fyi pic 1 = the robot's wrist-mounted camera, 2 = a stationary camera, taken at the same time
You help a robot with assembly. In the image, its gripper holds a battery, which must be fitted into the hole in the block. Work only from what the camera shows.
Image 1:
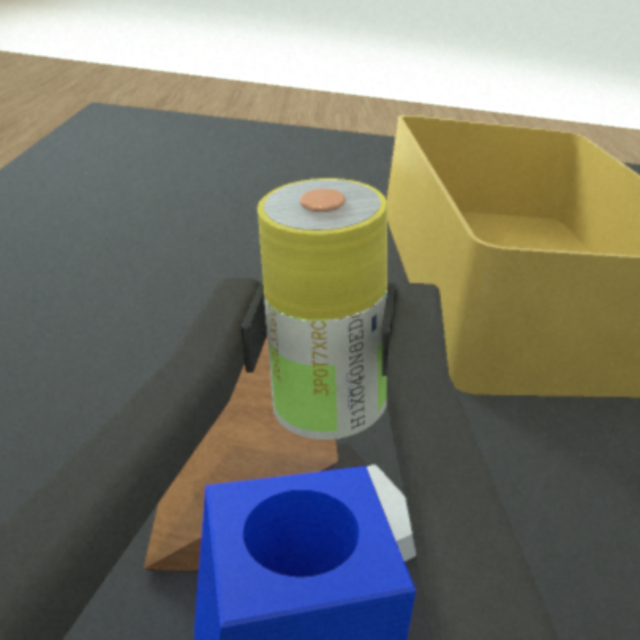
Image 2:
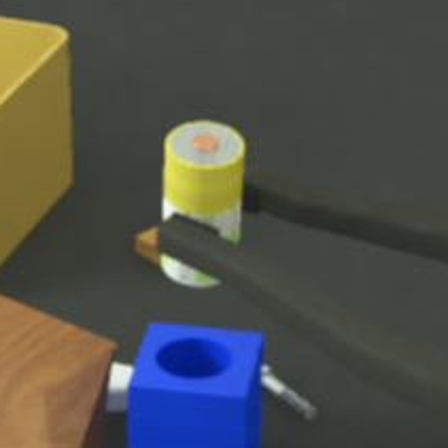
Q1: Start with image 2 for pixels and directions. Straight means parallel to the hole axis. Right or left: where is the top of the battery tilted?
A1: right
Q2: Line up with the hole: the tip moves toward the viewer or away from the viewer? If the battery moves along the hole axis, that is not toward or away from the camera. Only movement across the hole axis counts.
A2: Toward
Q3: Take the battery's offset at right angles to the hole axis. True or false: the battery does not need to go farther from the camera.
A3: True
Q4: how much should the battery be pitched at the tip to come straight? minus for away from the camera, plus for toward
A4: +10°
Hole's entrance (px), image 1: [302, 530]
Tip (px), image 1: [330, 399]
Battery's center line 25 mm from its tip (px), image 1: [327, 307]
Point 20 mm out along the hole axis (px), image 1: [310, 461]
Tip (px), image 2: [199, 263]
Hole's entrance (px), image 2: [194, 358]
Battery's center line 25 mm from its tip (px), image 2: [202, 205]
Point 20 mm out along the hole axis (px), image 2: [194, 310]
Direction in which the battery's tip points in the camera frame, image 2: [-0.05, 0.69, 0.73]
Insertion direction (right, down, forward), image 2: [-0.02, 0.80, 0.60]
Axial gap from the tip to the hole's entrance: 0.0374 m
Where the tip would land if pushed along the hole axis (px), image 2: [198, 354]
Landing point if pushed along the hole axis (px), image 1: [313, 532]
